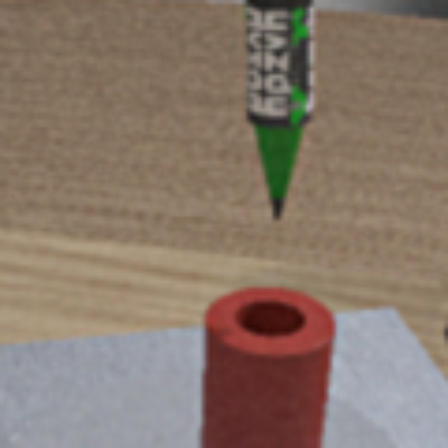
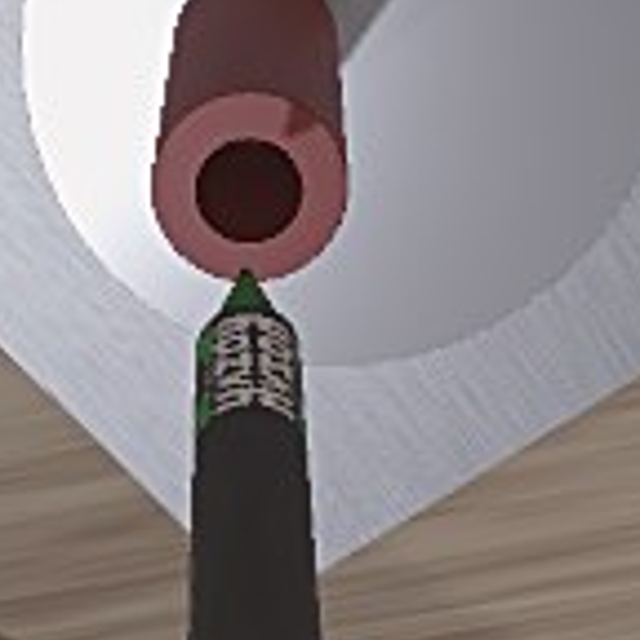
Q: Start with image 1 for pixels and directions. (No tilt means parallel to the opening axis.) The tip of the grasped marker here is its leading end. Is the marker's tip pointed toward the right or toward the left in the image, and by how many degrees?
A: Toward the right, 2°
